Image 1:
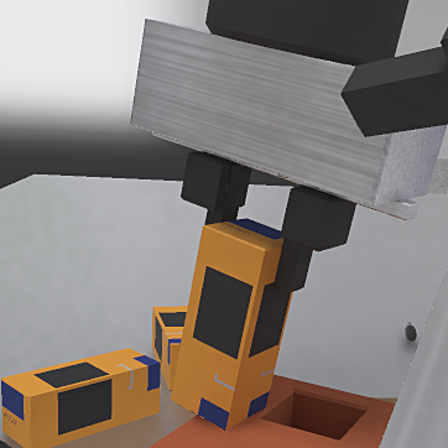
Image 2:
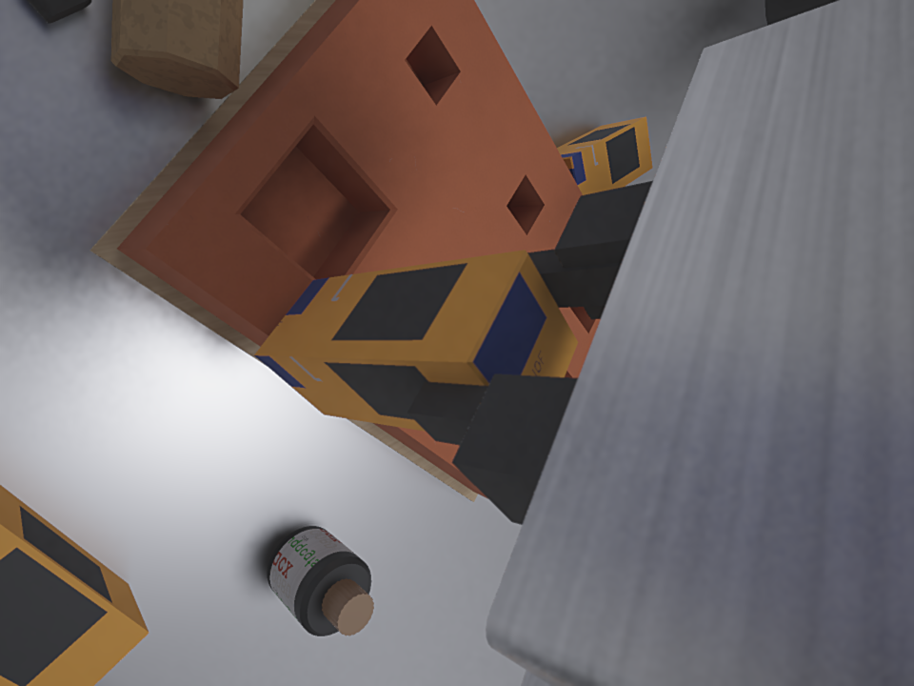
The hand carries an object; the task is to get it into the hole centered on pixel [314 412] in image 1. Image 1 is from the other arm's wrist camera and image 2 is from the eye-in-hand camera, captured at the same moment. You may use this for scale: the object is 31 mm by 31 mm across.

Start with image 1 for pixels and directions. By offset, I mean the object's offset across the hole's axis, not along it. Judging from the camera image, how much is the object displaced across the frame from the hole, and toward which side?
43.4 mm toward the left
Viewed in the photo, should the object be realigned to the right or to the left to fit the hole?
Right
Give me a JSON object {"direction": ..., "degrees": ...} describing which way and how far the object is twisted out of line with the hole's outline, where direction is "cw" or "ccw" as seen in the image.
{"direction": "cw", "degrees": 7}
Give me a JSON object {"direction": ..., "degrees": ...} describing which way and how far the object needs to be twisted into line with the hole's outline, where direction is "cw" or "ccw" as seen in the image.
{"direction": "ccw", "degrees": 7}
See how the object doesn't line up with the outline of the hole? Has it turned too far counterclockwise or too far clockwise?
clockwise
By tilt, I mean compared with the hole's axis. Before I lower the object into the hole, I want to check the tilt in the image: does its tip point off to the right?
No
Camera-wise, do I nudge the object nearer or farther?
farther
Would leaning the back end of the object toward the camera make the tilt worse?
Yes
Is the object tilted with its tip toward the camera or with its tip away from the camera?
It's tilted 5° with its tip away from the camera.
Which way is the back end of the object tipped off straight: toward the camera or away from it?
The back end is tipped toward the camera.
